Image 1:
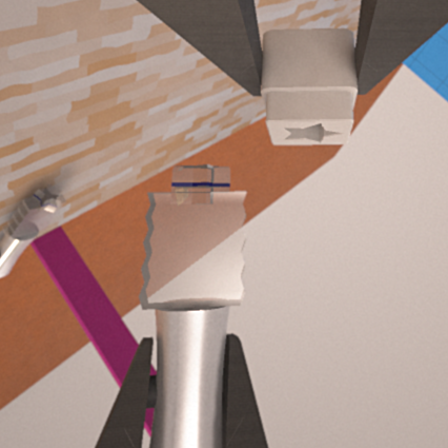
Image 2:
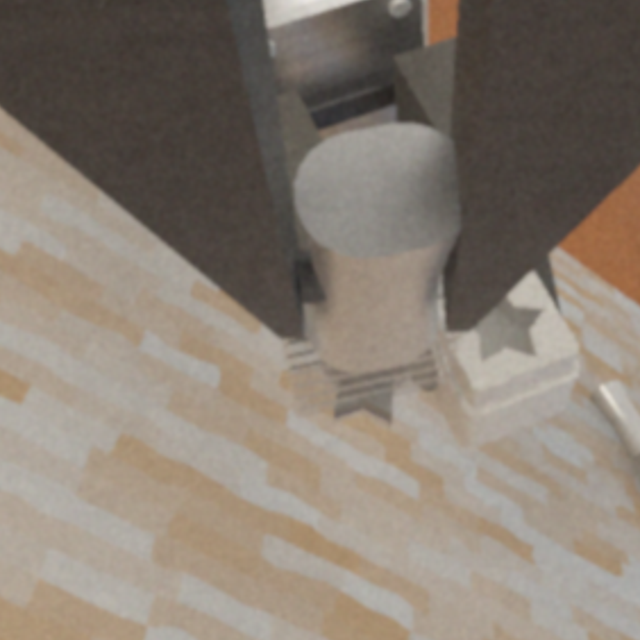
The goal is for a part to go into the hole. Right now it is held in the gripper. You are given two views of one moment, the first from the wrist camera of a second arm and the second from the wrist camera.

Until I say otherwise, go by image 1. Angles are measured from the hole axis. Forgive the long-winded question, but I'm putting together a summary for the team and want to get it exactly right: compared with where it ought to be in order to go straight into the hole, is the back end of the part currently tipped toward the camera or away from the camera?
Away
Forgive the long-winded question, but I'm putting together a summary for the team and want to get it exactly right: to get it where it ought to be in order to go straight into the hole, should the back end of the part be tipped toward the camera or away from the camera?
Toward
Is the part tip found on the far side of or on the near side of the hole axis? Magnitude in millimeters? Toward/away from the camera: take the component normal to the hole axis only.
Far side, 9.3 mm
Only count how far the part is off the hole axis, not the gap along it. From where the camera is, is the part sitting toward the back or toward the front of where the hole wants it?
back
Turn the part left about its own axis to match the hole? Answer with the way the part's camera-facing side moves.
Yes
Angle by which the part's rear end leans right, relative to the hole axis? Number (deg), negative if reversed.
1
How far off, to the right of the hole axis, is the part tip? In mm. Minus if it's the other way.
-29.6
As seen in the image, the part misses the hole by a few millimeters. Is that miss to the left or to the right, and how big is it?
To the left, 29.6 mm
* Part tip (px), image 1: (200,166)
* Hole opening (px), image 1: (309,134)
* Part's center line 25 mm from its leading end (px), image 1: (195,263)
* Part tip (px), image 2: (364,390)
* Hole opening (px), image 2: (502,325)
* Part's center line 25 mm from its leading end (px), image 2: (369,342)
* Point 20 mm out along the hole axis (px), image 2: (514,269)
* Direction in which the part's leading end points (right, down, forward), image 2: [-0.02, 0.37, 0.93]
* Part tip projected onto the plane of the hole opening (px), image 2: (365,407)
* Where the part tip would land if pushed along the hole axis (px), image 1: (202,141)
